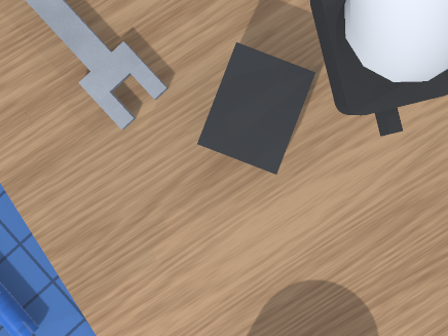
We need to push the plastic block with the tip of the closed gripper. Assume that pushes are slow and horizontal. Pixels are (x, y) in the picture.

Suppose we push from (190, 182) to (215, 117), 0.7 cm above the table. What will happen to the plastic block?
It slides, and turns clockwise by about 25° (seen from above).
